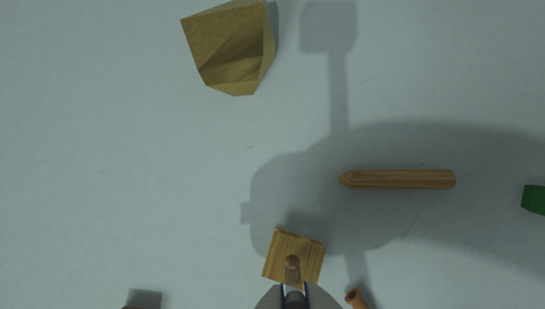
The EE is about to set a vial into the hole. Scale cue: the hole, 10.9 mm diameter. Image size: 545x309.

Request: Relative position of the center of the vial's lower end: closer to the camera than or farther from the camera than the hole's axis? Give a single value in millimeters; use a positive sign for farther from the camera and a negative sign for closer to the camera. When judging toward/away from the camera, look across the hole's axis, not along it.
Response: 0.0
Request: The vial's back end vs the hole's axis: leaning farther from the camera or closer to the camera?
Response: Farther
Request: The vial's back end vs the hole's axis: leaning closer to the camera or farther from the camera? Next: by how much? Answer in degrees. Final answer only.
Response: 13° farther
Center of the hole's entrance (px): [292, 263]
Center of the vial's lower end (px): [292, 267]
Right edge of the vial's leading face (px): [298, 267]
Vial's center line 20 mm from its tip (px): [294, 288]
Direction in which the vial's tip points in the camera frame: [0.04, -0.06, 1.00]
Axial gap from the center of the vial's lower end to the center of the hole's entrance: 9.4 mm
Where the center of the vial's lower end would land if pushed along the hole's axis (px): [292, 263]
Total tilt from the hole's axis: 13°
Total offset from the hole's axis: 0.1 mm
